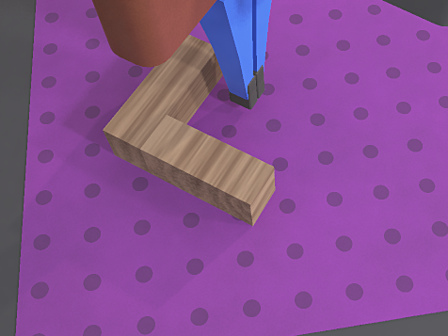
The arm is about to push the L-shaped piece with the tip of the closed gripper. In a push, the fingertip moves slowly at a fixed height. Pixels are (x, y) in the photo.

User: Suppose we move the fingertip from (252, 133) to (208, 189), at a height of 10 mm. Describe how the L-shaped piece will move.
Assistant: It slides, and turns clockwise by about 30° (seen from above).
